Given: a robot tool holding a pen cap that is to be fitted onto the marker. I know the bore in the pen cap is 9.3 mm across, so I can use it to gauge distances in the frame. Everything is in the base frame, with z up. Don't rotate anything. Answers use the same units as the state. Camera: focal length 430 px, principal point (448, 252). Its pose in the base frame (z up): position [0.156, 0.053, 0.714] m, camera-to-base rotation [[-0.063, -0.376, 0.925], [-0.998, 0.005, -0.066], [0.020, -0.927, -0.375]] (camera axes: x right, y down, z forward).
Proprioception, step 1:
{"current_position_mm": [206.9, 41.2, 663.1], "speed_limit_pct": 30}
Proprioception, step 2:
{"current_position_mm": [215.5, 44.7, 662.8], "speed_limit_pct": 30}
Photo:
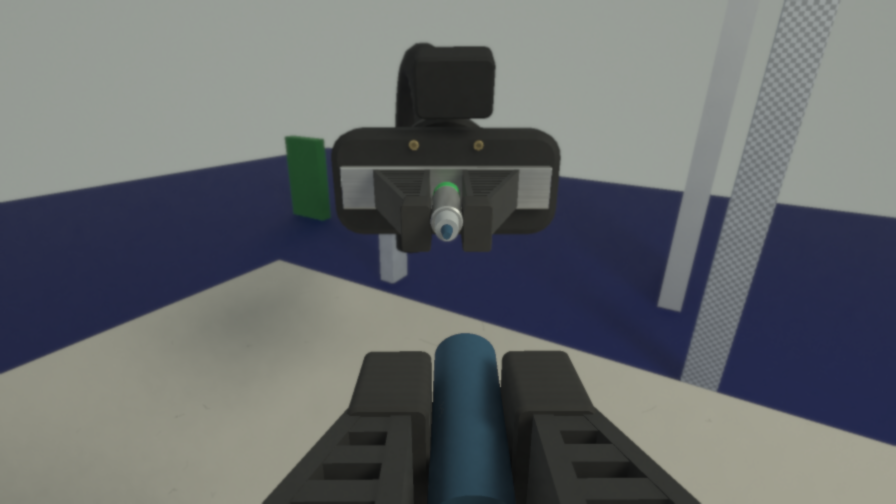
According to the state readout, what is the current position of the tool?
[215.5, 44.7, 662.8]
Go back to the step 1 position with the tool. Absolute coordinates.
[206.9, 41.2, 663.1]
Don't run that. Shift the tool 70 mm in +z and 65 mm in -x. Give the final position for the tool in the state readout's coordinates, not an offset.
[150.5, 44.7, 732.8]
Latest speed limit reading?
30%
